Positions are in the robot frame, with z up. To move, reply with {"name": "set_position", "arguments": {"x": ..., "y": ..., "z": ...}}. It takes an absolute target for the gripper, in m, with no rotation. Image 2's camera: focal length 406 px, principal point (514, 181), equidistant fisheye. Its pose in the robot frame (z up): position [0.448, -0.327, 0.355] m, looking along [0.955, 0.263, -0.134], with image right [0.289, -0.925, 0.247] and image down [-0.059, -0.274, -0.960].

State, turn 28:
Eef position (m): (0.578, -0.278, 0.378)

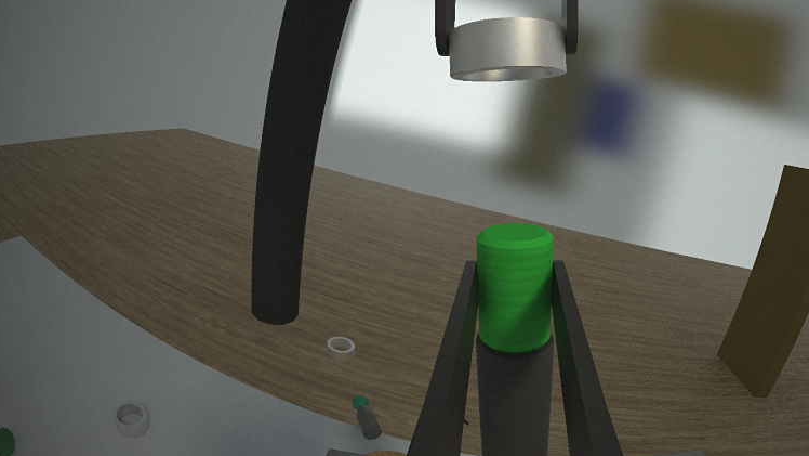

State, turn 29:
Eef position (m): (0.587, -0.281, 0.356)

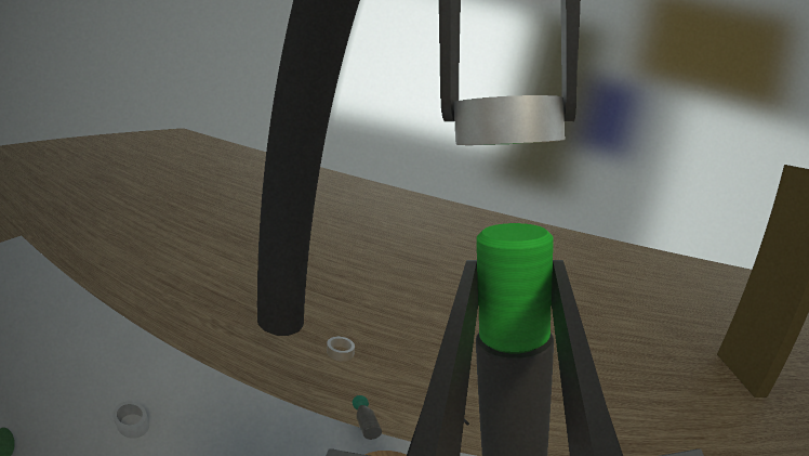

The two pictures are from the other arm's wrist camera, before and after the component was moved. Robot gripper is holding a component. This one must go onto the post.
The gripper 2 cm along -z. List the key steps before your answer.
Now at (0.587, -0.281, 0.356)
Move by (0.000, 0.000, -0.020)
x: 0.587 + 0.000 = 0.587
y: -0.281 + 0.000 = -0.281
z: 0.356 - 0.020 = 0.336
=> {"name": "set_position", "arguments": {"x": 0.587, "y": -0.281, "z": 0.336}}
